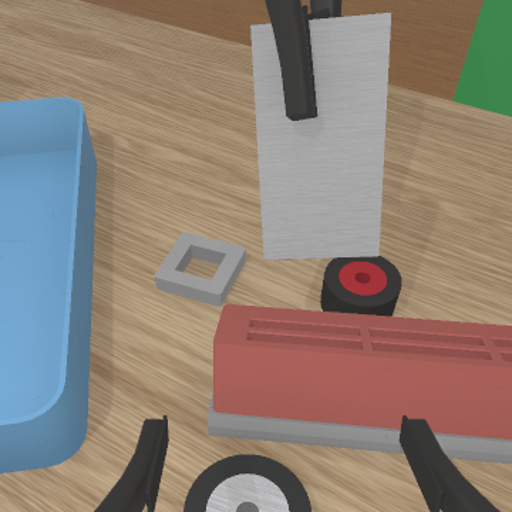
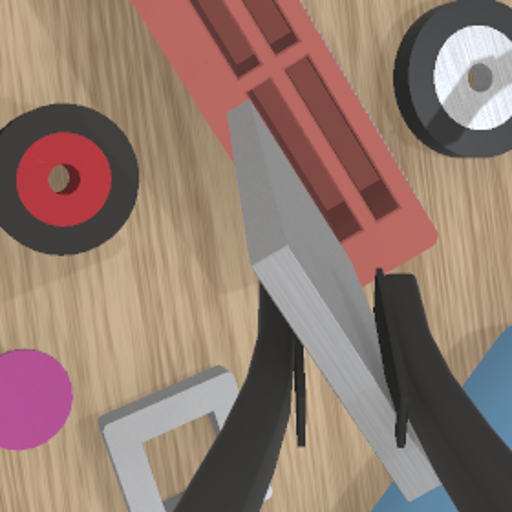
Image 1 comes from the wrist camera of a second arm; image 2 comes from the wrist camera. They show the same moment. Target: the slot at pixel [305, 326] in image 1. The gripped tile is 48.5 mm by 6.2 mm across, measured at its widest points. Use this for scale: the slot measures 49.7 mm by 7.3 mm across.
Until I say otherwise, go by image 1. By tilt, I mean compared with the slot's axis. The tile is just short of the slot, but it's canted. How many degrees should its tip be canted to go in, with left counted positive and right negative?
+6°
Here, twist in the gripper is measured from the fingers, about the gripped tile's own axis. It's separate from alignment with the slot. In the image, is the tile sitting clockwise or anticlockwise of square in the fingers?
anticlockwise
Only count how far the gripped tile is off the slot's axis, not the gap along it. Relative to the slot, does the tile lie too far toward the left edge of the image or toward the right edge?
It lies too far toward the right edge.
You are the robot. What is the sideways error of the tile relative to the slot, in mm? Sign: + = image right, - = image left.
+3.3 mm
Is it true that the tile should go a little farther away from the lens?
No
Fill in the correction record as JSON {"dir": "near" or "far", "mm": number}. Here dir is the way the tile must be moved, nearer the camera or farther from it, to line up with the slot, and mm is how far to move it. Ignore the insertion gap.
{"dir": "near", "mm": 5.0}
